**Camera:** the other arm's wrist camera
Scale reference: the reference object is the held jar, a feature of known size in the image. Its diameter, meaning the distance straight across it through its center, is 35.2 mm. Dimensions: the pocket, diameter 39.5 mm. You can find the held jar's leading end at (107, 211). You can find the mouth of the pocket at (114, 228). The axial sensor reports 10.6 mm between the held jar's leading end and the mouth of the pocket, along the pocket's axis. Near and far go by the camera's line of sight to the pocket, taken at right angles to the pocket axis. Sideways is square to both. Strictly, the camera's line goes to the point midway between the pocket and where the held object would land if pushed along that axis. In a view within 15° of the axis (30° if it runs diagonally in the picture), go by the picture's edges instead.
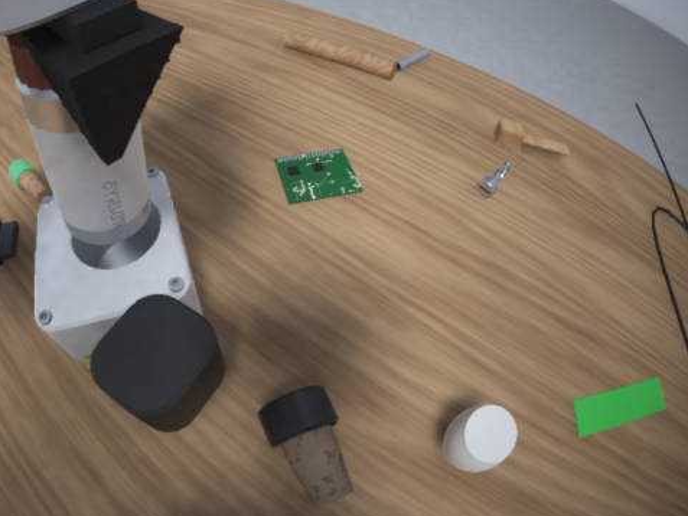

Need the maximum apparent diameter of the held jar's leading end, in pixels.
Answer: 78

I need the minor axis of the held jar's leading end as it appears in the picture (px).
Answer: 59

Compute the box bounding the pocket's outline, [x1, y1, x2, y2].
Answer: [71, 193, 161, 269]

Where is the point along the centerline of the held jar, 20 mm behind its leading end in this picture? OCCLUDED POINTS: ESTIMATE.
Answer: (97, 174)

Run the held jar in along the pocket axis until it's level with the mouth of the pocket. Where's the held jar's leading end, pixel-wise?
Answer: (115, 227)

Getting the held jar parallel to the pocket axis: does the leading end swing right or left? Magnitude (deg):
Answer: 6.4° right

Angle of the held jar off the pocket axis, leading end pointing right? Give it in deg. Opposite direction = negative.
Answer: -6.4

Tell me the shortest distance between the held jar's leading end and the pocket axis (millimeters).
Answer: 0
